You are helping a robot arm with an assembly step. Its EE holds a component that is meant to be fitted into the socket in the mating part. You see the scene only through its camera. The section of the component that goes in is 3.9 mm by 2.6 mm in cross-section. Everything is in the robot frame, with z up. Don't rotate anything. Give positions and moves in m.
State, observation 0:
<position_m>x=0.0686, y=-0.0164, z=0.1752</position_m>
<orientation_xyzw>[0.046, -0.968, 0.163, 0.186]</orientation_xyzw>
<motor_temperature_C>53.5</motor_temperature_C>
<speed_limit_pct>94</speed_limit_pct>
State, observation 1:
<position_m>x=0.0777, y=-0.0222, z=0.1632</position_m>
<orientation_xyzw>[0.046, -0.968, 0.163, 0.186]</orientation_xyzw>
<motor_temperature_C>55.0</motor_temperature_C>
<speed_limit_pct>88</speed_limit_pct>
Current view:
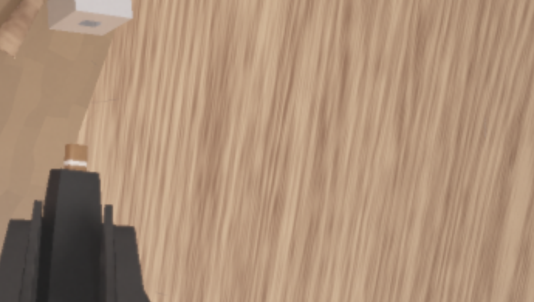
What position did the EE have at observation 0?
x=0.0686, y=-0.0164, z=0.1752
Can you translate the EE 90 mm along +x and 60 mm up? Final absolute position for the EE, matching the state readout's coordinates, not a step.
x=0.1677, y=-0.0222, z=0.2232
